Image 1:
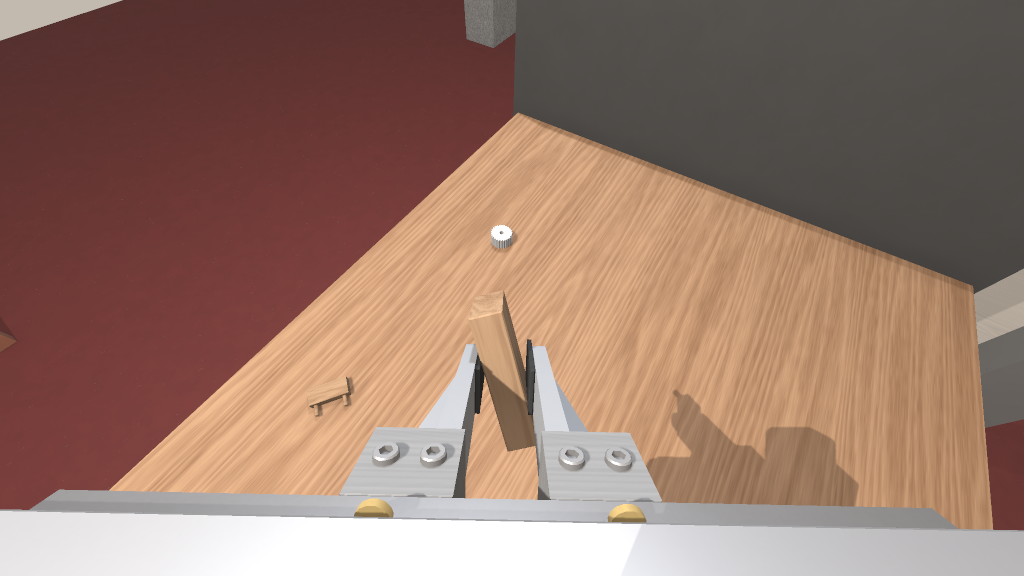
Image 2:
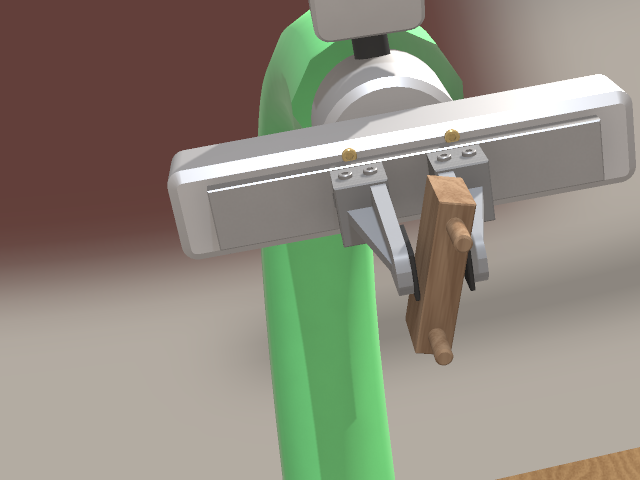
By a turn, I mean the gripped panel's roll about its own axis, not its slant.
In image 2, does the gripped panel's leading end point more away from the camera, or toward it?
Toward

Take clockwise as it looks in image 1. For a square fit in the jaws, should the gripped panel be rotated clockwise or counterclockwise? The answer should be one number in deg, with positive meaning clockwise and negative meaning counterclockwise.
+16

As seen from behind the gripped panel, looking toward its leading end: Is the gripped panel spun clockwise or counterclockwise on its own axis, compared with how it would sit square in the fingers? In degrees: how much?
16° counterclockwise
